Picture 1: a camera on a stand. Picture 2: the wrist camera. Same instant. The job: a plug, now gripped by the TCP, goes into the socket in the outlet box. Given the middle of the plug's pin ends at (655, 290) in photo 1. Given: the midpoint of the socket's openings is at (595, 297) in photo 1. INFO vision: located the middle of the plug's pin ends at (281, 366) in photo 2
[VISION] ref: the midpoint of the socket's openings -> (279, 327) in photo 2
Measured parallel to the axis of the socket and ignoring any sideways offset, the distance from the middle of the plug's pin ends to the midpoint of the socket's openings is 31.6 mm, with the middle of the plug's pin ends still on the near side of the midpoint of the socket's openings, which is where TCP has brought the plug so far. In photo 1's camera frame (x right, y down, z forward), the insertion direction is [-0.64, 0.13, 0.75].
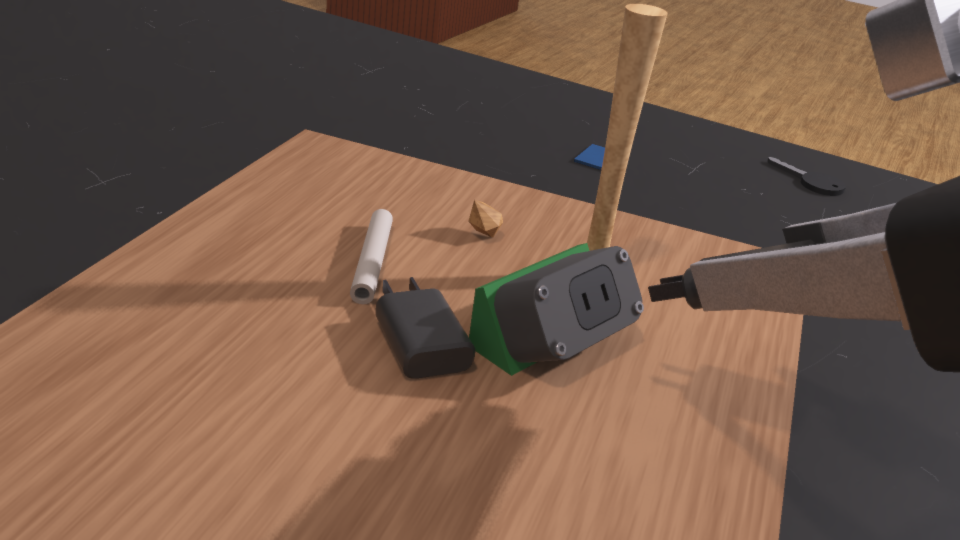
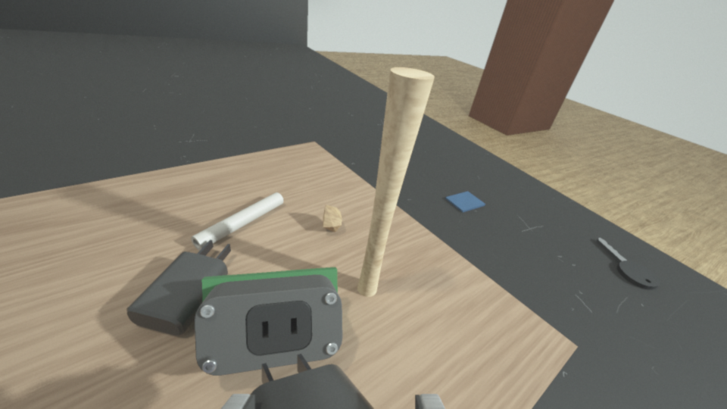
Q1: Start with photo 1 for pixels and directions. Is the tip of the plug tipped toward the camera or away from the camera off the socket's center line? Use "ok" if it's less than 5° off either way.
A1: Toward
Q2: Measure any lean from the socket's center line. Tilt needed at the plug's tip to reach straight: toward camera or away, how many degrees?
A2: Away, 15°
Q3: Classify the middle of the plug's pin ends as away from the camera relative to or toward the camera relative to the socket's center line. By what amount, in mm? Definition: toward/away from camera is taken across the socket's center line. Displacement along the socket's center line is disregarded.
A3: 1.0 mm away
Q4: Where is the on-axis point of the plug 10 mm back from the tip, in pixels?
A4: (679, 286)
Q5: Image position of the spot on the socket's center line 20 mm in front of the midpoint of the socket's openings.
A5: (631, 291)
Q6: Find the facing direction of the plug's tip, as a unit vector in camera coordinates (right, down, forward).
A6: [-0.81, 0.16, 0.56]
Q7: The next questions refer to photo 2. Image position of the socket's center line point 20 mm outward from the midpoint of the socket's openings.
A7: (279, 349)
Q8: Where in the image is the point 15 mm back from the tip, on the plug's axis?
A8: (294, 390)
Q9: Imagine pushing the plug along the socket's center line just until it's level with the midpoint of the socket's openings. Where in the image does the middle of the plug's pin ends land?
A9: (281, 329)
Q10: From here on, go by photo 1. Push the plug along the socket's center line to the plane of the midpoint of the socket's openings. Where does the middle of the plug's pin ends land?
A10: (597, 298)
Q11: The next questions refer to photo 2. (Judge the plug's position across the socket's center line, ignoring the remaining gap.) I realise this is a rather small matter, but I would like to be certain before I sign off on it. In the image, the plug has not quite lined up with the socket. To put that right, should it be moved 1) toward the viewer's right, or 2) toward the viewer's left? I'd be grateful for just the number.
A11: 2
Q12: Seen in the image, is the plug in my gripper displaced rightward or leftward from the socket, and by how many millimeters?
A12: Rightward, 0.9 mm
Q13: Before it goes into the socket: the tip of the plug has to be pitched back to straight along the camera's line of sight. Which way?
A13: Away from the lens
